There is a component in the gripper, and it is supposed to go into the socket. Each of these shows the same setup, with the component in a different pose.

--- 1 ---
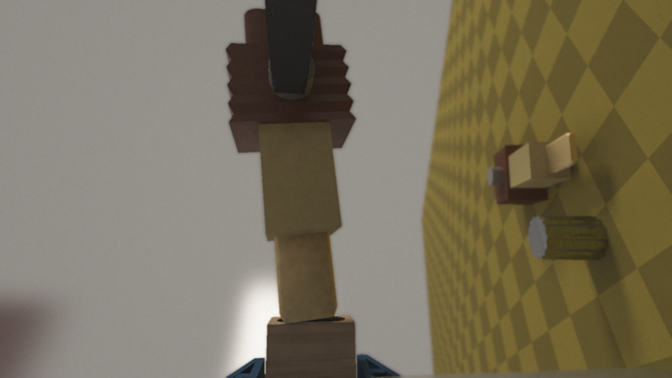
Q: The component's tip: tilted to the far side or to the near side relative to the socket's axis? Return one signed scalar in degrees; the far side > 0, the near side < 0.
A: -3
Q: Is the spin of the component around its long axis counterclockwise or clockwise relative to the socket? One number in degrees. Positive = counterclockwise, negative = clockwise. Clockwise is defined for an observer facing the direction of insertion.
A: 6
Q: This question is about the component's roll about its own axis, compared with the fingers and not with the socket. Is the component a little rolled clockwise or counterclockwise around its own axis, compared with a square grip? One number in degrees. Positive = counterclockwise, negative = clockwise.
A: 3

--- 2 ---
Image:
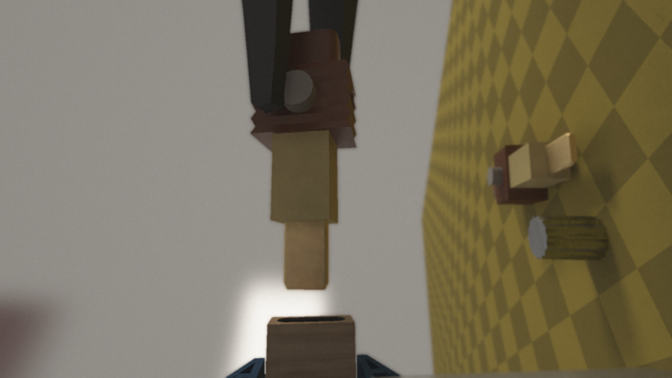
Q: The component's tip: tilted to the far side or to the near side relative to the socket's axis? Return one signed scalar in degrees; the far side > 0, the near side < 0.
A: 0
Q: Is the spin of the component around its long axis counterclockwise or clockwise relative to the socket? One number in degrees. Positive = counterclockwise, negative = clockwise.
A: -13
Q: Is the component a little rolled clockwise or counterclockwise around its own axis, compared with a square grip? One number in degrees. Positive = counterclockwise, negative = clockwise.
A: 22

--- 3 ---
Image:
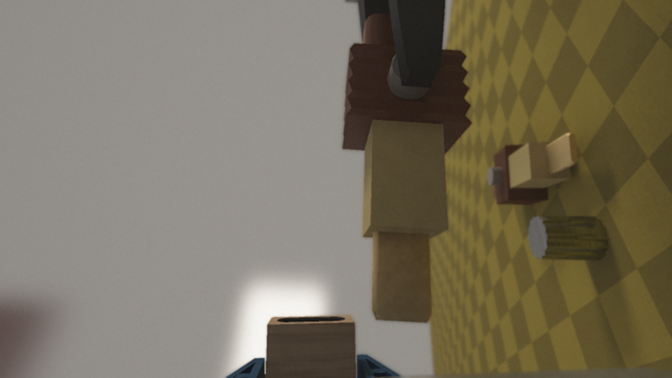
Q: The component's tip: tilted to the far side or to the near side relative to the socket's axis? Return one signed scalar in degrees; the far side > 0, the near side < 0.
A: -7
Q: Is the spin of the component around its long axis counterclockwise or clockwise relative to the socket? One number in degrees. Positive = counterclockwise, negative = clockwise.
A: -2
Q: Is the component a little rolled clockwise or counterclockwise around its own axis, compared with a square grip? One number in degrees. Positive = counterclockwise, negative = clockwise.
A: -2
